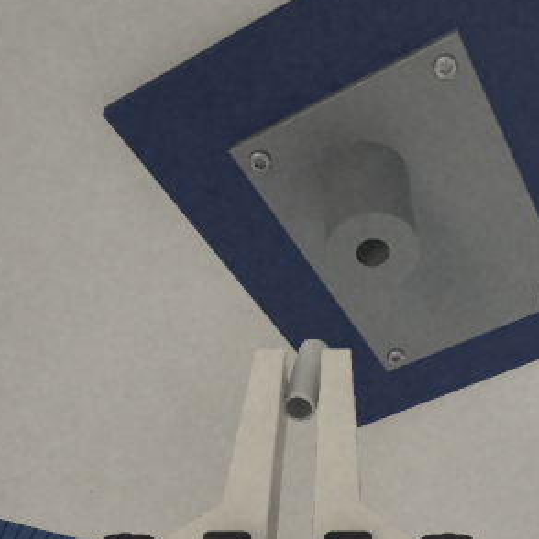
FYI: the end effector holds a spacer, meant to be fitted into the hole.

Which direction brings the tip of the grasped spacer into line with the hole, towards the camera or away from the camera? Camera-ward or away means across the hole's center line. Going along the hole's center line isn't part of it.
towards

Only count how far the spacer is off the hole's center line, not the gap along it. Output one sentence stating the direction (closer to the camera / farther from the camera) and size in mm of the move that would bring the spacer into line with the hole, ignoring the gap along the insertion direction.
Move it 2.2 mm closer to the camera.

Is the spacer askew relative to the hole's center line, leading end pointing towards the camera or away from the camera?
away

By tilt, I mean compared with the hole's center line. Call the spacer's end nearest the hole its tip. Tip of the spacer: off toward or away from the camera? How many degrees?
Away, 12.5°

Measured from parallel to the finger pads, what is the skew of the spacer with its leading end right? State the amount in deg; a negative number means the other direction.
6.1

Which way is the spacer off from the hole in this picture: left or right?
left

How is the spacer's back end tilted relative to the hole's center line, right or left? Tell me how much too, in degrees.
left, 8.3°

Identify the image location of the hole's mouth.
[372, 252]

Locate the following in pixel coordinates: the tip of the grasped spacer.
[314, 352]

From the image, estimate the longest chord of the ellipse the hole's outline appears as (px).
34 px

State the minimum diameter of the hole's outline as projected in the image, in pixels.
28 px

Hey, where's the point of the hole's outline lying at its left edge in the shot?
[355, 253]

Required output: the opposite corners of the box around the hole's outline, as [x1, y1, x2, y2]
[355, 238, 390, 266]

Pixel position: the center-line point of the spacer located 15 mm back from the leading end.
[302, 393]

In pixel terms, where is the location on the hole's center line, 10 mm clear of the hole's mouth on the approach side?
[375, 281]

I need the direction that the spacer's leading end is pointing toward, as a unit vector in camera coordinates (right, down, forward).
[0.11, -0.57, 0.81]

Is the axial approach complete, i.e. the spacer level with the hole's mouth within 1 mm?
no

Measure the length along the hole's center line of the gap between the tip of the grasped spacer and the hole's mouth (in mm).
28.9 mm

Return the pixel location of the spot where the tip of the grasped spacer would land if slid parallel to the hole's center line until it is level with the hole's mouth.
[313, 263]

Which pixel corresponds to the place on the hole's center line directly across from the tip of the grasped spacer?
[381, 340]
